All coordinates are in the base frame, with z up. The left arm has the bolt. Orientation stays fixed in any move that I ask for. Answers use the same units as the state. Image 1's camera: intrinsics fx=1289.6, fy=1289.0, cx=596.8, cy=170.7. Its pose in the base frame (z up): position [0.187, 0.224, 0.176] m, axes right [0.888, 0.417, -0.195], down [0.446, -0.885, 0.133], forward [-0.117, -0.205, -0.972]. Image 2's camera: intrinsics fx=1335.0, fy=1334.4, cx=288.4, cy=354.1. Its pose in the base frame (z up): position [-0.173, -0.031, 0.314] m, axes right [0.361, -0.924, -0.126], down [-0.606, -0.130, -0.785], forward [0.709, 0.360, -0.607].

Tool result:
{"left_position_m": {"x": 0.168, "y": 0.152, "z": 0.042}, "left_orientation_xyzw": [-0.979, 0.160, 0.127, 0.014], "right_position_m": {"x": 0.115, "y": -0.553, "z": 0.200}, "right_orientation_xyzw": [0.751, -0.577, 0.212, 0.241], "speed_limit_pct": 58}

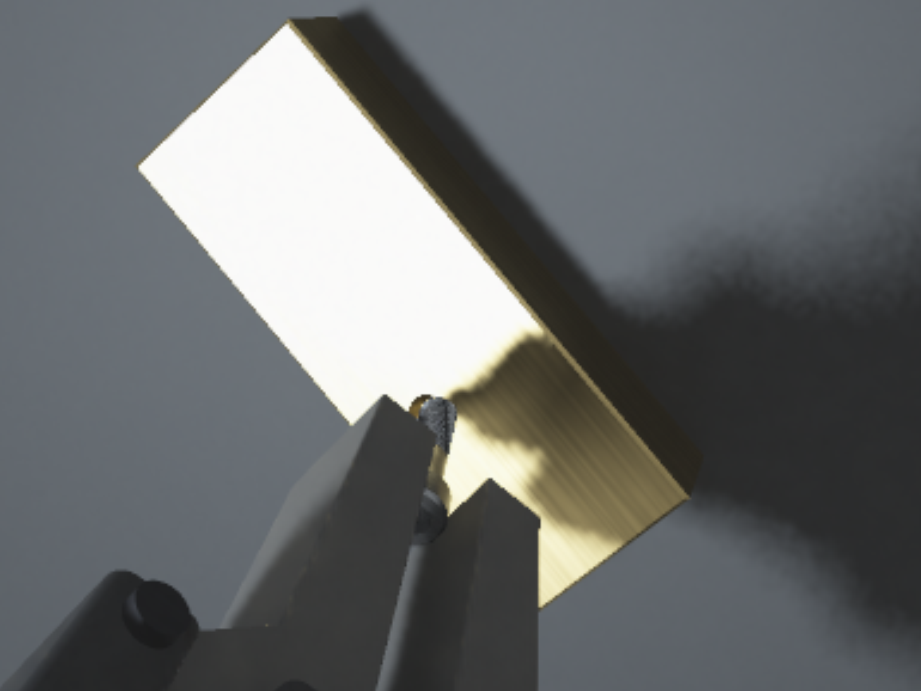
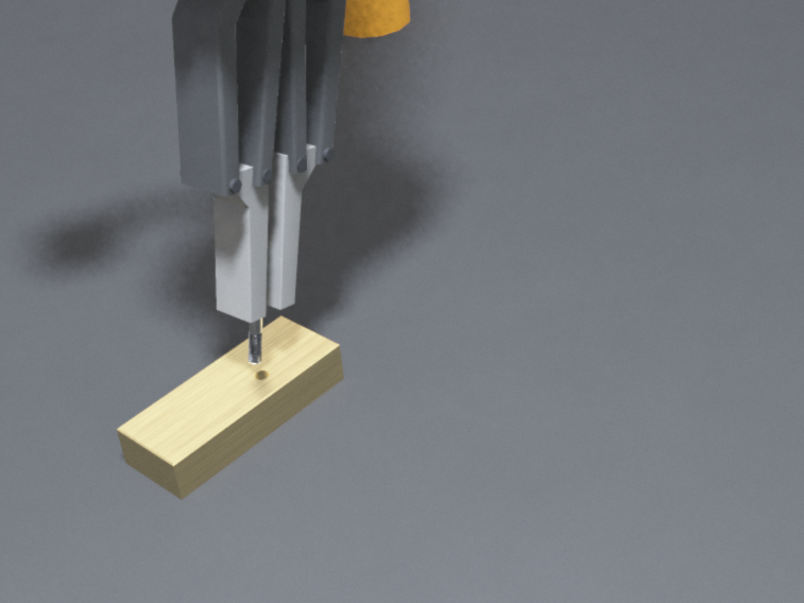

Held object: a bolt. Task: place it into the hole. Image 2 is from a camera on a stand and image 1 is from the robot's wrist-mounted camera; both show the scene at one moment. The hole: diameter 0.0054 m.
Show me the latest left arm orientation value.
[-0.979, 0.160, 0.127, 0.014]

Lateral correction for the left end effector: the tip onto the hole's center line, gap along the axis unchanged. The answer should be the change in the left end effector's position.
{"x": -0.002, "y": -0.003, "z": 0.000}
